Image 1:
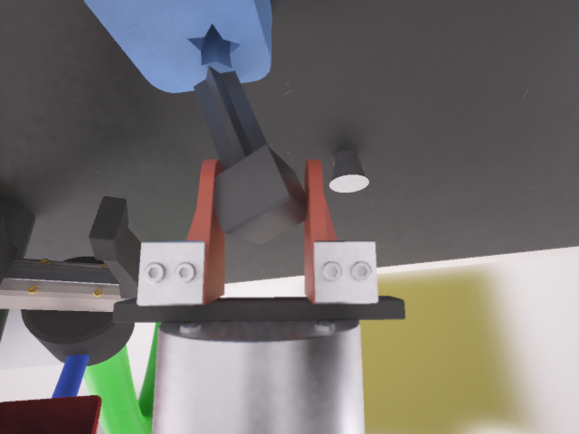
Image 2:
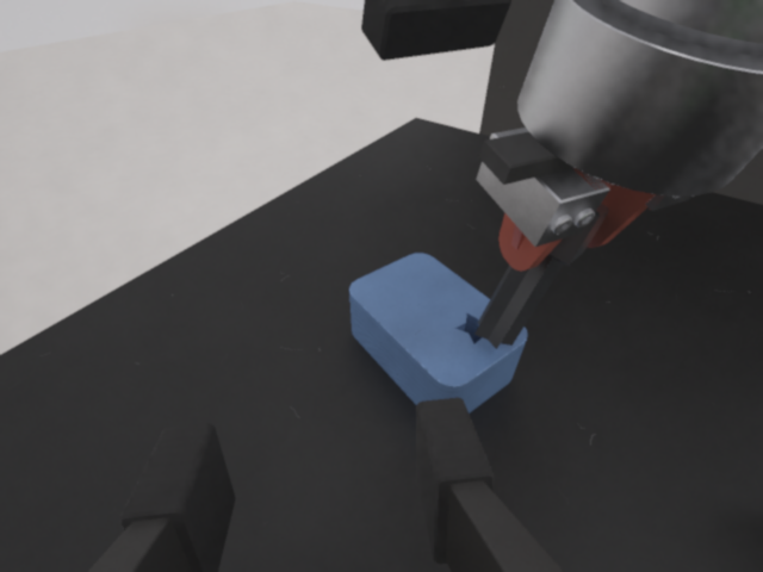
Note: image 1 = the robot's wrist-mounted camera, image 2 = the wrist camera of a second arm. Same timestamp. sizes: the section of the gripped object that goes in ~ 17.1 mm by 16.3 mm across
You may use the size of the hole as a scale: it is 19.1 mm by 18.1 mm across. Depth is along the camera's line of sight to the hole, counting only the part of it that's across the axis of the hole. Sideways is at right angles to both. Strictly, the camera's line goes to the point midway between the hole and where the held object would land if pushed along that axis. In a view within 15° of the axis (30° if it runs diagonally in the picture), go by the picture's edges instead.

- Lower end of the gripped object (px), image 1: (216, 84)
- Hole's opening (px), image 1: (214, 49)
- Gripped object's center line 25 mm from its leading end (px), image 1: (235, 132)
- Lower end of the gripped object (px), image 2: (492, 335)
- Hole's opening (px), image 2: (477, 328)
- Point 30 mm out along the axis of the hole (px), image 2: (489, 277)
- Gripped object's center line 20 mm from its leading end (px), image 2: (514, 297)
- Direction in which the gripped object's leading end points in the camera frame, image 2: [-0.32, 0.82, 0.48]
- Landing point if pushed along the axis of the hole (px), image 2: (489, 345)
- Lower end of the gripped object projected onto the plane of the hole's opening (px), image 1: (217, 72)

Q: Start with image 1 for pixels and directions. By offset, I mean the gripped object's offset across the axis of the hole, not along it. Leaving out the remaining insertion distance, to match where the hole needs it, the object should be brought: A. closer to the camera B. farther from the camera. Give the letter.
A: A

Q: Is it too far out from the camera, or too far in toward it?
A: Too far out from the camera, 10.4 mm.

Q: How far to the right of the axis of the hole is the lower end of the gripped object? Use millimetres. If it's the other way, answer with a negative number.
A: +1.8

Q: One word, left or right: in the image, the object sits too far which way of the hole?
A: right

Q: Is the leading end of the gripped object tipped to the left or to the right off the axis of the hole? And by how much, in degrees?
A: 19 degrees left

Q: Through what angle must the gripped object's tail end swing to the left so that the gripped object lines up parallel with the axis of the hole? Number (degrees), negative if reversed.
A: +19

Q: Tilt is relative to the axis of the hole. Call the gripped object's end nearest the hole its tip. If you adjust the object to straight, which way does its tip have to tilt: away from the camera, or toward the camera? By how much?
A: Toward the camera, 8 degrees

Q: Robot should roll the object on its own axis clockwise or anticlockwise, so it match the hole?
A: clockwise

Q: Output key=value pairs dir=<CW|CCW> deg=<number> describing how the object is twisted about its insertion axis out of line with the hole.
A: dir=CCW deg=13

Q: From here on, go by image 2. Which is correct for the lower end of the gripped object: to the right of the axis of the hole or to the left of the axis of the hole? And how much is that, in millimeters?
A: 6.8 mm right

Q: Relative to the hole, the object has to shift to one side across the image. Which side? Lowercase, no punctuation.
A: left
